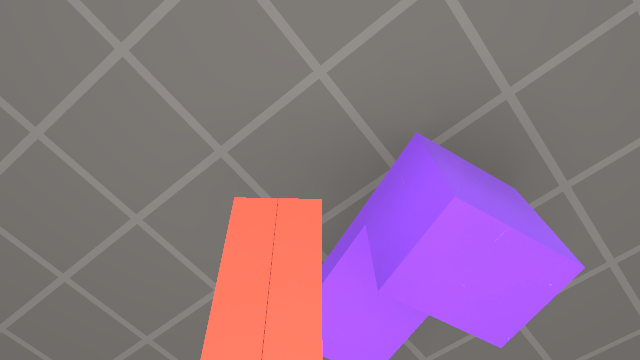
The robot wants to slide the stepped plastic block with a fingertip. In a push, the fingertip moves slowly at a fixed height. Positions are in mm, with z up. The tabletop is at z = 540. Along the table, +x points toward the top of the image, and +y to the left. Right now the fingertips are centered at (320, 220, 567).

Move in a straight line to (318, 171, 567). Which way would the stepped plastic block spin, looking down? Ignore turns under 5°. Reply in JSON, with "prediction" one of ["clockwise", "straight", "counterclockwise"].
{"prediction": "clockwise"}
